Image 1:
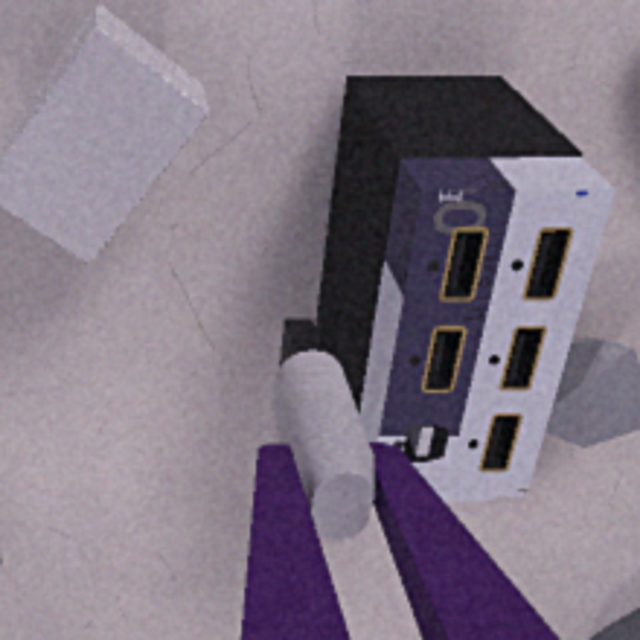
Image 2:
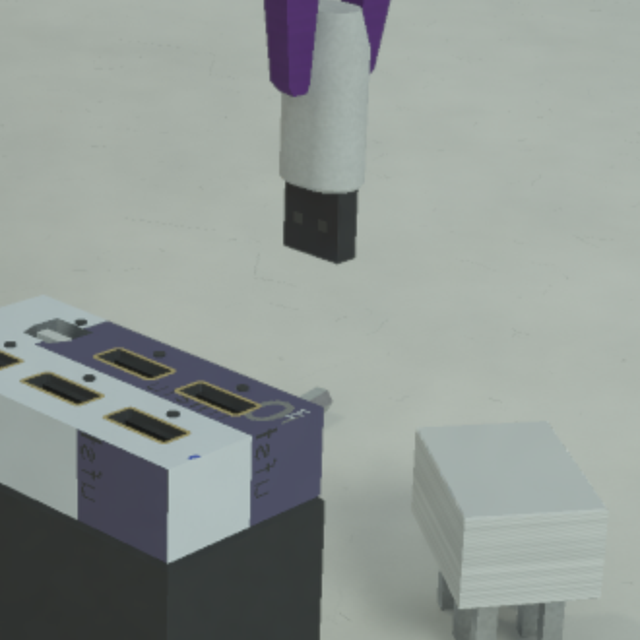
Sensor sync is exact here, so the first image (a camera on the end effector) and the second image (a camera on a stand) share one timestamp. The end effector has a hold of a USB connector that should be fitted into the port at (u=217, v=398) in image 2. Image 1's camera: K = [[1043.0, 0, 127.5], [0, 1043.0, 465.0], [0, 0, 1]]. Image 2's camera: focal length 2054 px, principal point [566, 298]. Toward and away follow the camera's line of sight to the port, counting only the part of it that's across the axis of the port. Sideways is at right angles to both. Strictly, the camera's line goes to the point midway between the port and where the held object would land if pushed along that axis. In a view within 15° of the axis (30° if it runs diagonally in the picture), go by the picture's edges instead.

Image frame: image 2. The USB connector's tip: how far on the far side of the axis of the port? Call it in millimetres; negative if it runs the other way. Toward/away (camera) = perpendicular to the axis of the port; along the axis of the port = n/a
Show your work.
Image 2: tip at [318, 252], port at [217, 398]
Image 1: tip at [294, 350], port at [463, 265]
Let g be the gap along the axis, d the offset away from image 2's camera, and s the offset to the right in image 2
s ≈ 14.8 mm
In image 2 it looks 23.5 mm out along the axis: 0.92 g + 0.4 d - 0.01 s = 23.5
In image 1 it looks -28.2 mm across the axis (right is positive): -1.0 d - 0.1 s = -28.2
Solving: g = 14.1 mm, d = 26.7 mm
=> 26.7
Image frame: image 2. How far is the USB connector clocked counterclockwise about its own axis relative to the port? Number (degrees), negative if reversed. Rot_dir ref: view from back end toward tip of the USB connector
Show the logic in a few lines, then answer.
Across its tip, its midline runs from [291, 243] to [346, 262]
Matched to the port, that would run from [291, 243] to [346, 262]
So it's rolled about 0°
=> 0
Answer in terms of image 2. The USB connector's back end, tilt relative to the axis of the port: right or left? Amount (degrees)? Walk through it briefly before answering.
Tip at [318, 252]
30 mm back along its center line: [325, 70]
If it were straight, that would be at [325, 70]
The difference has a component of 0.0 px right
At about 6.49 px/mm, that's 0.0 / 6.49 = 0.0 mm
Its back end leans asin(0.0 / 30) = 0° that way
=> 0°
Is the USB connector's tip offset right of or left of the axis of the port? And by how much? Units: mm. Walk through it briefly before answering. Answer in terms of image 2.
Tip at [318, 252], port at [217, 398]
Gap along the axis ≈ 14.1 mm
Pushed straight in, it lands at [316, 334]
Its miss has a component of 96.1 px right
Scale that way ≈ 6.48 px/mm
Offset = 96.1 / 6.48 = 14.8 mm
=> 14.8 mm right
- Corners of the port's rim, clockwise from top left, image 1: [456, 230], [485, 230], [470, 298], [442, 298]
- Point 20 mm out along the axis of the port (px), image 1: [500, 322]
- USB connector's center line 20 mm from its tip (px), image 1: [315, 420]
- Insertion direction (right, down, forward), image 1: [-0.02, -0.59, 0.81]
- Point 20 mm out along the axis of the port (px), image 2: [220, 272]
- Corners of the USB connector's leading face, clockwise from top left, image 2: [281, 246], [301, 240], [356, 259], [337, 265]
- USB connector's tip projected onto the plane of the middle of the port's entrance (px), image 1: [282, 309]
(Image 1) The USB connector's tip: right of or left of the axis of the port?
Left
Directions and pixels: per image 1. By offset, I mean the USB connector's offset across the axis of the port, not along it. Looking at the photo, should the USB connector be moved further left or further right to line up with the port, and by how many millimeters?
Further right, 29.8 mm
